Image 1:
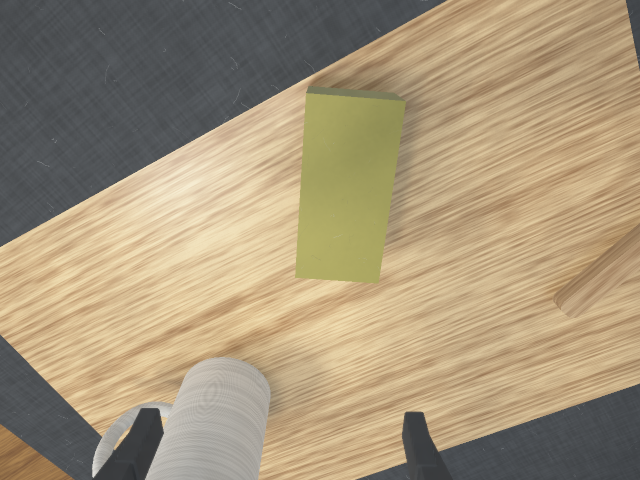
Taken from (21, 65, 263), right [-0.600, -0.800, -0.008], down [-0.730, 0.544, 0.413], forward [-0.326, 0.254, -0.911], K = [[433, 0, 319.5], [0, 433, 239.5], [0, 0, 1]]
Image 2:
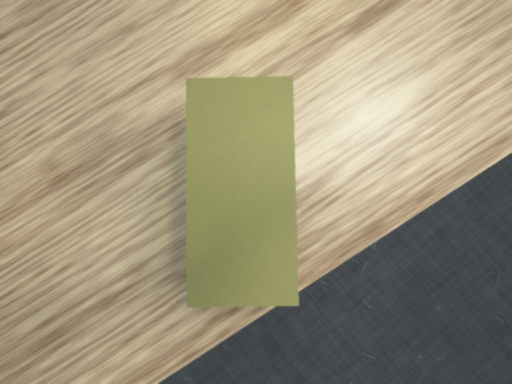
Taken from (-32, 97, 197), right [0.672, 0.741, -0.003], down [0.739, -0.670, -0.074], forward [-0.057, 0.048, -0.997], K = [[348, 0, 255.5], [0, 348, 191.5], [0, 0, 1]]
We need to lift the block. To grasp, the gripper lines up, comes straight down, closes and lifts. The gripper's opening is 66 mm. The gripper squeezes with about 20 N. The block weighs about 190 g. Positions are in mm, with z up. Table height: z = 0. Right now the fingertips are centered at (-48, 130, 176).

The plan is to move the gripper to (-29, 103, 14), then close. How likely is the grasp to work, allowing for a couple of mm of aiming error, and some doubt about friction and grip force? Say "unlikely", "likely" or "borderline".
unlikely

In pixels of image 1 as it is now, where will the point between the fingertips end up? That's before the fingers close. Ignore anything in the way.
(322, 162)

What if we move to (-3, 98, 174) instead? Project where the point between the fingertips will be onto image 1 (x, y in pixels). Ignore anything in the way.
(272, 235)

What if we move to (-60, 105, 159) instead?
(379, 364)
